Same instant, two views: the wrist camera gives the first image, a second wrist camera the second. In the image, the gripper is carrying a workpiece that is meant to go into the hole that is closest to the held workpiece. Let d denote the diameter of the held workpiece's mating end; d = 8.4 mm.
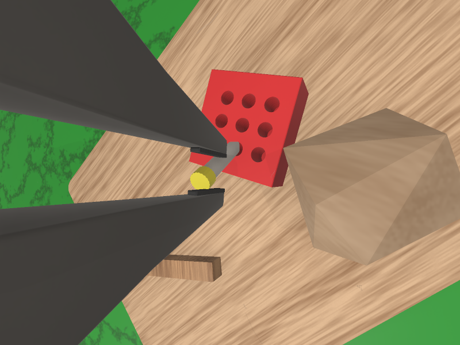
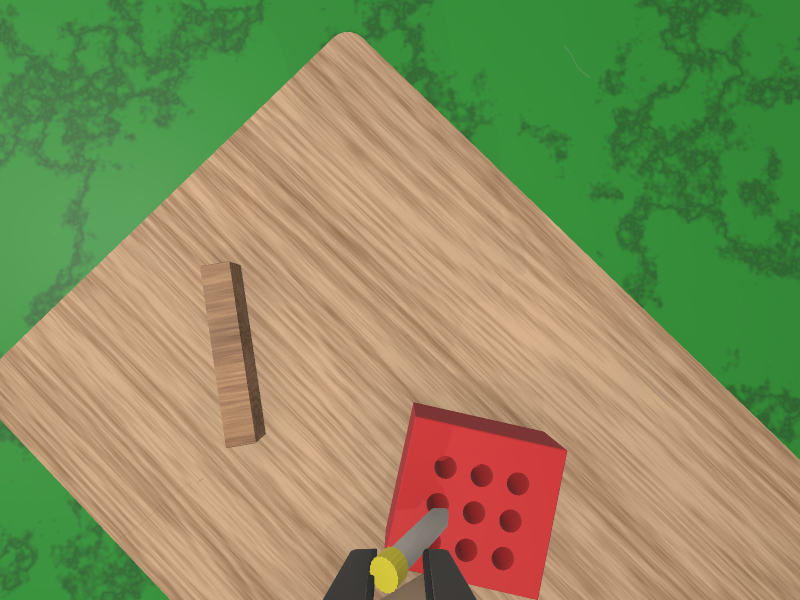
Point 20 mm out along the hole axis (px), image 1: [221, 144]
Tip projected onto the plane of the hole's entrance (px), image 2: [445, 508]
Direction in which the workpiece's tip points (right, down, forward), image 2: [0.51, 0.04, 0.86]
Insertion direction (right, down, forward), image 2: [0.00, 0.05, 1.00]
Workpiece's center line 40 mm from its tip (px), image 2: [394, 563]
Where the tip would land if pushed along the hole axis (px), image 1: [238, 143]
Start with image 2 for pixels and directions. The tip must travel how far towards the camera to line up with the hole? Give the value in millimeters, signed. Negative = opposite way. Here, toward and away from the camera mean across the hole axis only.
2.4
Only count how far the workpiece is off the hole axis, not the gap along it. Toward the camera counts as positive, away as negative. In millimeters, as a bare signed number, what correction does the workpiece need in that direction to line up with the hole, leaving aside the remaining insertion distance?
2.4
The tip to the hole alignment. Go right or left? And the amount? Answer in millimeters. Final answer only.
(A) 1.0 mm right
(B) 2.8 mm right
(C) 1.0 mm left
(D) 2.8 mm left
D
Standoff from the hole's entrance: 1.7 mm
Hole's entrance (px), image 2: [437, 504]
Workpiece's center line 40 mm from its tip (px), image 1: [206, 175]
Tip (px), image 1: [237, 143]
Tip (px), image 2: [446, 511]
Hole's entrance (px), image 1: [235, 148]
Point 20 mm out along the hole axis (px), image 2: [442, 530]
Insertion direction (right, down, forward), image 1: [0.43, 0.04, 0.90]
